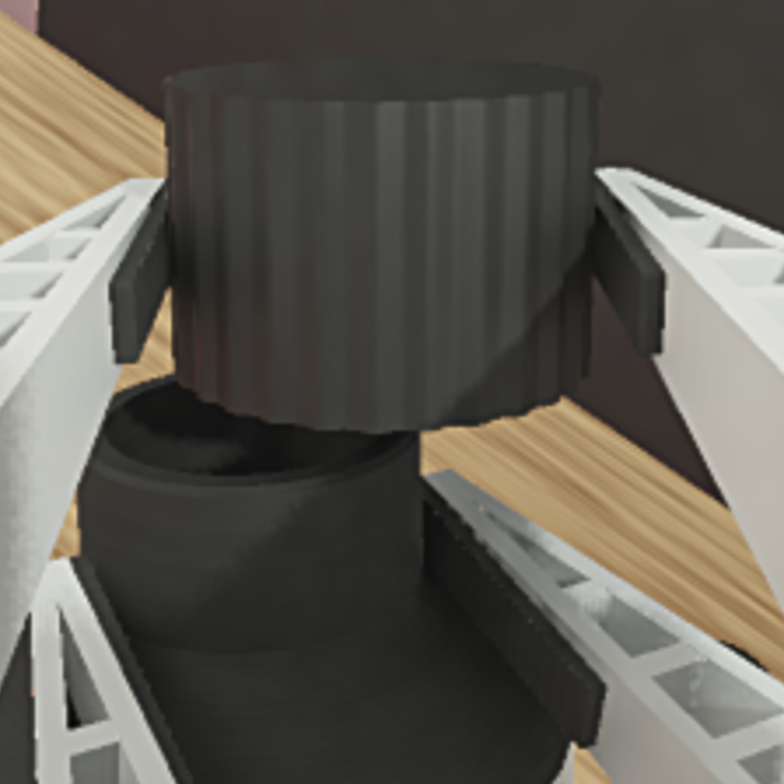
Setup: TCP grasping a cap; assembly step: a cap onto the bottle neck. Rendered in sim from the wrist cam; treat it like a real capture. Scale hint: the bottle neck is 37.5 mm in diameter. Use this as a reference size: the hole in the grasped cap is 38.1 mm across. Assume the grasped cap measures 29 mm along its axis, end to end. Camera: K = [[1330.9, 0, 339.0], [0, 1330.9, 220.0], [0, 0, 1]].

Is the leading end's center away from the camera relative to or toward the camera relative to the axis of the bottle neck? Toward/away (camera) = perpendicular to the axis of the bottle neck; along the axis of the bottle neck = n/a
Toward
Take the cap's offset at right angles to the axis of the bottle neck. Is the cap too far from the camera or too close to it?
Too close to the camera, by 4.1 mm.
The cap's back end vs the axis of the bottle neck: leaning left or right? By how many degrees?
1 degree right
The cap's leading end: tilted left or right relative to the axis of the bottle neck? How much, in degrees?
1 degree left
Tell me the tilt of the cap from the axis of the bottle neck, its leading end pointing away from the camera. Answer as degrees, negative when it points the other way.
-1
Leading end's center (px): (380, 358)
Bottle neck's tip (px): (247, 417)
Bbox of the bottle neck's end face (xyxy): [79, 363, 413, 486]
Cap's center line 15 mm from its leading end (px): (380, 217)
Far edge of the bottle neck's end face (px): (253, 363)
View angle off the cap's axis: 72 degrees
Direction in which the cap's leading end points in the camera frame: [0.01, 0.98, 0.21]
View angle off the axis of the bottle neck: 69 degrees
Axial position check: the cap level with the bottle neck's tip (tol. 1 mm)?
No
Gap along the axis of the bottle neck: 7.7 mm
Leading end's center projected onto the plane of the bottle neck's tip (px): (381, 427)
